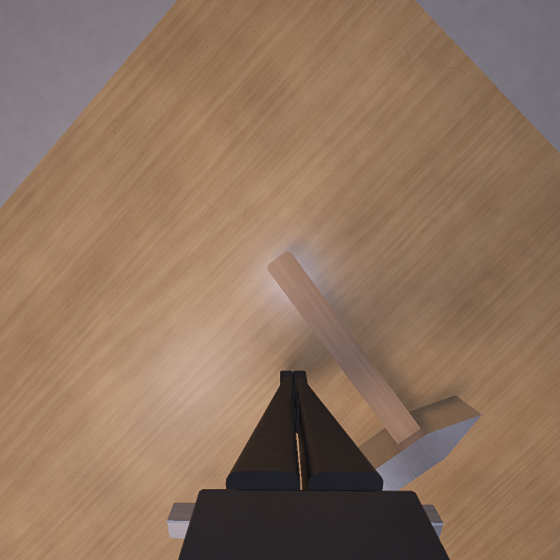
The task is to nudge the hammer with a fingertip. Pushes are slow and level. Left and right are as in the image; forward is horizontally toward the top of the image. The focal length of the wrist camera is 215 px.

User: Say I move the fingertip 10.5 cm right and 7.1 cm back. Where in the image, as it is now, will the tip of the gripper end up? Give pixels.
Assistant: (435, 474)

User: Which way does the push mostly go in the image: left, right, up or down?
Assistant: right

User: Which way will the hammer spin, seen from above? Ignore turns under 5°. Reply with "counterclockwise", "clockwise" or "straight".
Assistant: counterclockwise
